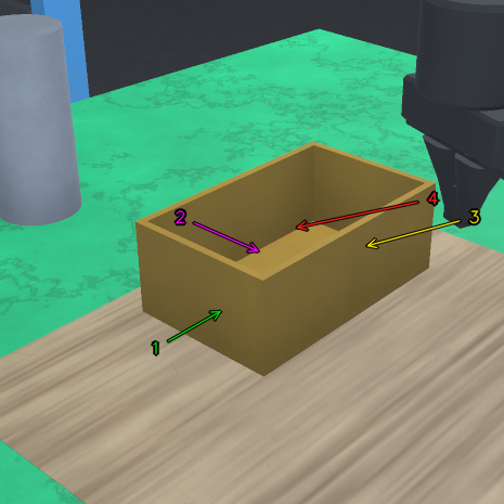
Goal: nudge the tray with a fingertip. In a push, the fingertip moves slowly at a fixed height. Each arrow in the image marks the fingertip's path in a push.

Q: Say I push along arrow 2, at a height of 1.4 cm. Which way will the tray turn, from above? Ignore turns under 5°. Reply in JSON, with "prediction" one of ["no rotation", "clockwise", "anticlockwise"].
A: {"prediction": "no rotation"}
